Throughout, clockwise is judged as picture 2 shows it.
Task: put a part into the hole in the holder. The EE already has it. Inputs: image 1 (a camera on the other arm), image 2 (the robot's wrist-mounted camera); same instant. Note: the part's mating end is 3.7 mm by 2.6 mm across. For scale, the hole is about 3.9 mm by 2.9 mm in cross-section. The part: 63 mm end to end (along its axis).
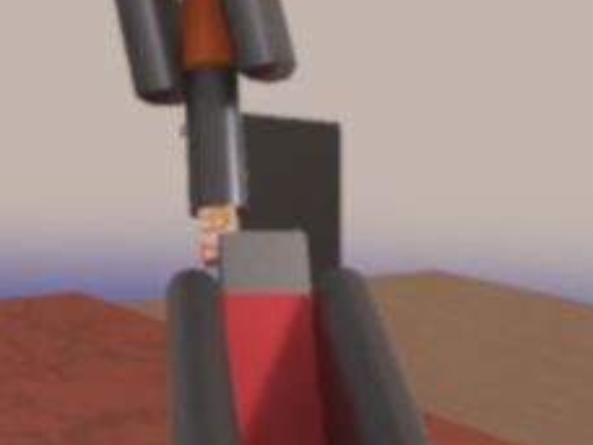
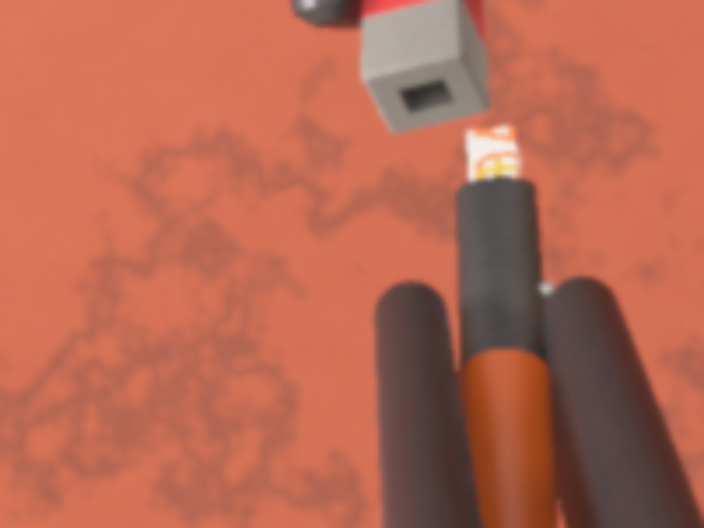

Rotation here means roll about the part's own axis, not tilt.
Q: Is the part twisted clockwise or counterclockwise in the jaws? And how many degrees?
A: Counterclockwise, 9°
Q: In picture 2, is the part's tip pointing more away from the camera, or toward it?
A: Away
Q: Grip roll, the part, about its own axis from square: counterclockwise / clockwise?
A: Counterclockwise
